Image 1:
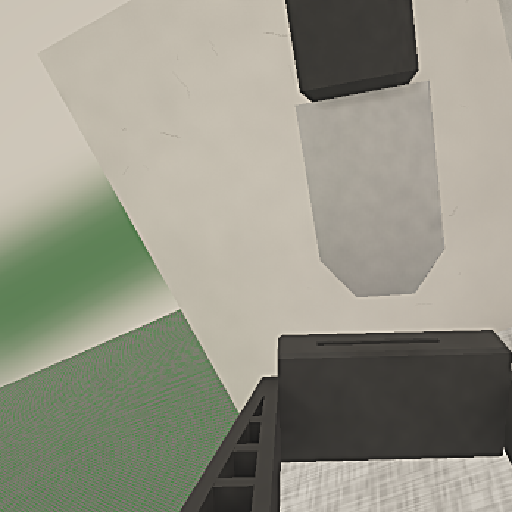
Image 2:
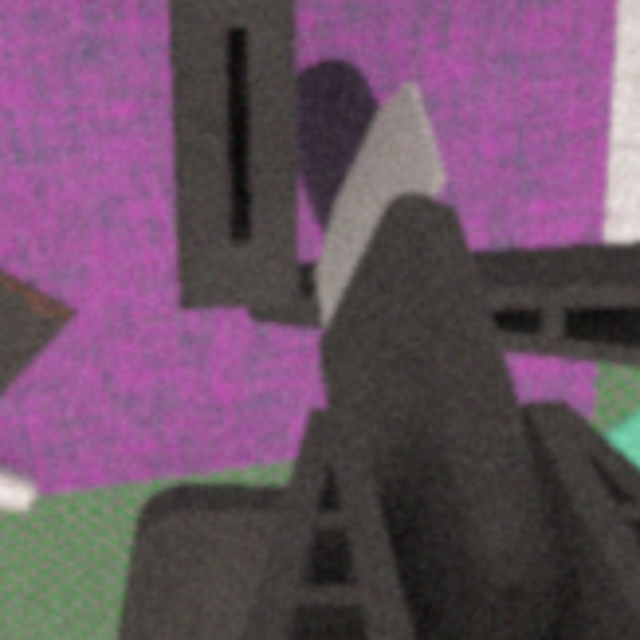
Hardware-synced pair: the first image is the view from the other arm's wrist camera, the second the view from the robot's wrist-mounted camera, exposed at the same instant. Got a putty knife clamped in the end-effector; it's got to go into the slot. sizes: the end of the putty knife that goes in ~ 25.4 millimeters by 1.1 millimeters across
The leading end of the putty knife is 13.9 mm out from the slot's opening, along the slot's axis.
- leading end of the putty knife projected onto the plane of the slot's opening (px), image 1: (384, 361)
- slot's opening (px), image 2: (238, 137)
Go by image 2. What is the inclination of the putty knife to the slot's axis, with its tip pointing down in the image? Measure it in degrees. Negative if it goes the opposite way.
-8
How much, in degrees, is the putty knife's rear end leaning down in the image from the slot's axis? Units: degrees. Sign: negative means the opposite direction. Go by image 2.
8
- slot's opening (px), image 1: (377, 341)
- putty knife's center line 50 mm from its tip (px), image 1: (349, 11)
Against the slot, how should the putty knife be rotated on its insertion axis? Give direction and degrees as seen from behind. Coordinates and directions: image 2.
Anticlockwise 24°
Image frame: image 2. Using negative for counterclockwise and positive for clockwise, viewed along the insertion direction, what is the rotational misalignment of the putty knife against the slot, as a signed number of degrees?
+24°
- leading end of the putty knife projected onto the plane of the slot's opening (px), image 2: (348, 134)
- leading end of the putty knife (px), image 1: (385, 295)
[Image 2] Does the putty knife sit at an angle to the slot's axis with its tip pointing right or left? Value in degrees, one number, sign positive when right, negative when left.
1
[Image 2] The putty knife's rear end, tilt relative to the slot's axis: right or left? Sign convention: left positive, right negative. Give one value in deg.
1
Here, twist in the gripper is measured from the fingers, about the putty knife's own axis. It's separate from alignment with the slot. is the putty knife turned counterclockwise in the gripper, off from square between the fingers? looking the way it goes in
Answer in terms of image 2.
no
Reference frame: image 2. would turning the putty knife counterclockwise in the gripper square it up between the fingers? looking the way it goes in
yes
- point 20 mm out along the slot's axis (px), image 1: (379, 251)
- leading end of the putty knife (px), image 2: (359, 157)
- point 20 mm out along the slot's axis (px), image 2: (246, 171)
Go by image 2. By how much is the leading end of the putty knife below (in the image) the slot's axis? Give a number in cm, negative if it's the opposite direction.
-0.03
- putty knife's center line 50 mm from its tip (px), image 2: (399, 334)
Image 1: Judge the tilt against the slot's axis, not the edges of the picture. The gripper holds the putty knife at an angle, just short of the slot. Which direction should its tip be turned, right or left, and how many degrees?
Left, 8 degrees
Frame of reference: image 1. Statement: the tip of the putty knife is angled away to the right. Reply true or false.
true
